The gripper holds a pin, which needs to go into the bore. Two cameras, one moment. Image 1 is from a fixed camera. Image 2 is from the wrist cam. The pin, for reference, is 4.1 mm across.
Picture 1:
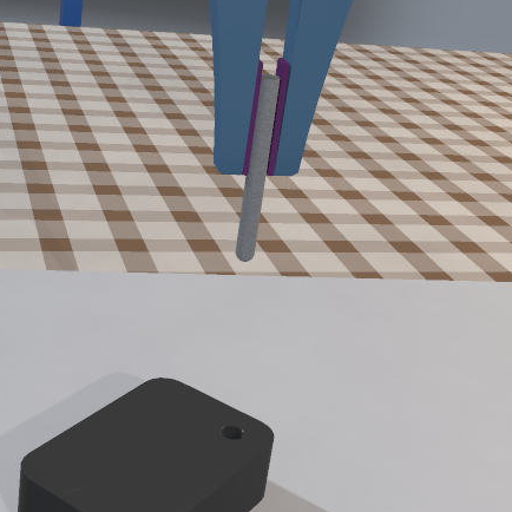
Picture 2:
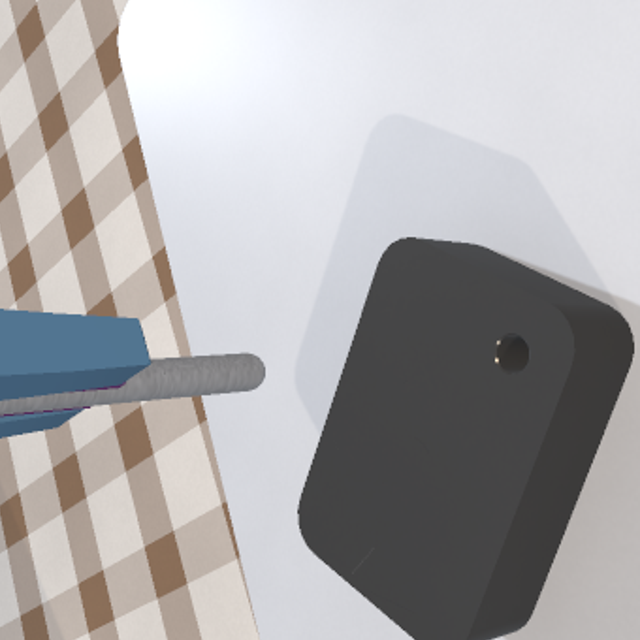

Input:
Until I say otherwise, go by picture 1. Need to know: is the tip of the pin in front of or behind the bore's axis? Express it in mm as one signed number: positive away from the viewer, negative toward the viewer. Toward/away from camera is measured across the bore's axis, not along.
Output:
-1.3

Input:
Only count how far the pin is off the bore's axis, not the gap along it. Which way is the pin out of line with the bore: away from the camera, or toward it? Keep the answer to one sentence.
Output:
It is out of line toward the camera.

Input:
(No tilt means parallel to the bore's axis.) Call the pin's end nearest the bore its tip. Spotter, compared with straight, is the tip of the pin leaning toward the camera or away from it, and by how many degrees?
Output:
Away from the camera, 2°

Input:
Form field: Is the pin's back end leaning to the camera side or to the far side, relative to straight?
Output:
The back end leans 2° to the camera side.

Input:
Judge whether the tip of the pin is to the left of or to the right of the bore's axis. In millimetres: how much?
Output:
left, 3.1 mm

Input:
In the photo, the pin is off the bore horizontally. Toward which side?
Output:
The left side

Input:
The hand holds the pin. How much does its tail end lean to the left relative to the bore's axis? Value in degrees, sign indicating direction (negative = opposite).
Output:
0

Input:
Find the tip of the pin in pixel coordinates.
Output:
[243, 260]

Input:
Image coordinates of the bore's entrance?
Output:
[232, 432]

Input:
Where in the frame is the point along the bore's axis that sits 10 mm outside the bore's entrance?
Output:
[238, 395]

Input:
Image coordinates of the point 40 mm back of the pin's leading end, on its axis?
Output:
[268, 83]

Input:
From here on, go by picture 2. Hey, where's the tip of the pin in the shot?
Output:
[260, 371]

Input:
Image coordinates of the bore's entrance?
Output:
[511, 354]

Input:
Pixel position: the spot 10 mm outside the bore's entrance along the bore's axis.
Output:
[468, 354]

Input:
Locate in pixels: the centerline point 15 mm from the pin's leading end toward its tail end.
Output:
[150, 379]

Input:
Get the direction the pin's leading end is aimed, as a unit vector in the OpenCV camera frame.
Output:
[0.72, 0.02, 0.69]

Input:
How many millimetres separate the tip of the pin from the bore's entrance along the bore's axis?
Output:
44.1 mm

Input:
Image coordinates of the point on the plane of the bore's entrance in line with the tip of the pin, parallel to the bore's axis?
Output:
[493, 364]

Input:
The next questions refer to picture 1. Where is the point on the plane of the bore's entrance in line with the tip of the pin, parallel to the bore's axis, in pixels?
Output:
[218, 433]

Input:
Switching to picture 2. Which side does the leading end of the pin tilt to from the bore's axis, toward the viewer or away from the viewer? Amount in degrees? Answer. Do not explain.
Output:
0°
